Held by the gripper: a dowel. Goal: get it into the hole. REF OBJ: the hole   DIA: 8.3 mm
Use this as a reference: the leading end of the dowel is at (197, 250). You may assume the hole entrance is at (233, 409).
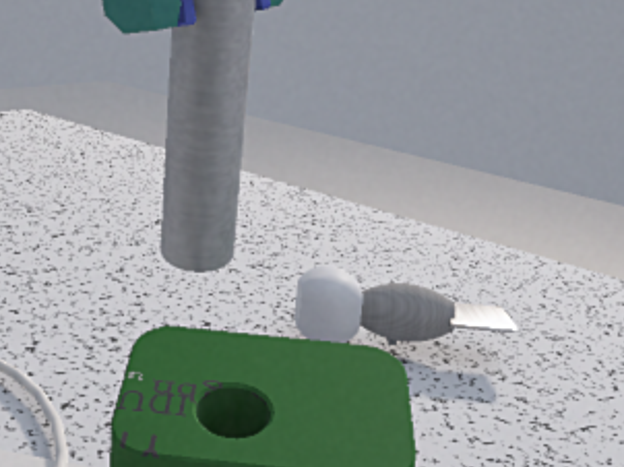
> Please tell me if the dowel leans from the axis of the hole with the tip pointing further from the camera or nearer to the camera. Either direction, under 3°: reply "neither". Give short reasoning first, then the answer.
Tip at (197, 250)
20 mm back along its center line: (208, 76)
If it were straight, that would be at (206, 72)
The difference has a component of 3.2 px nearer to the camera
At about 3.87 px/mm, that's 3.2 / 3.87 = 0.8 mm
Its back end leans asin(0.8 / 20) = 2° that way, so its tip points further from the camera
=> neither
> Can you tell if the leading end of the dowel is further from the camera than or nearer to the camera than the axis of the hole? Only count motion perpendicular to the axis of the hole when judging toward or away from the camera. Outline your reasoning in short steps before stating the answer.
Tip at (197, 250), hole at (233, 409)
Gap along the axis ≈ 19.4 mm
Pushed straight in, it lands at (189, 402)
Its miss has a component of 4.1 px further from the camera
Scale that way ≈ 6.17 px/mm
Offset = 4.1 / 6.17 = 0.7 mm
=> further
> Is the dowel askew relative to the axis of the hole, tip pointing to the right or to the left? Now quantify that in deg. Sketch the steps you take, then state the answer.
Tip at (197, 250)
20 mm back along its center line: (208, 76)
If it were straight, that would be at (206, 72)
The difference has a component of 3.3 px to the right
At about 10.29 px/mm, that's 3.3 / 10.29 = 0.3 mm
Its back end leans asin(0.3 / 20) = 1° that way, so its tip points to the left
=> left, 1°
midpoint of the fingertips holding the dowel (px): (203, 19)
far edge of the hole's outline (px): (234, 384)
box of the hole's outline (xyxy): [195, 384, 270, 435]
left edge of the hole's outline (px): (195, 406)
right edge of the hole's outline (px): (270, 411)
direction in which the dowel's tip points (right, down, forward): [-0.07, 0.92, 0.38]
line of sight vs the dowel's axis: 56°
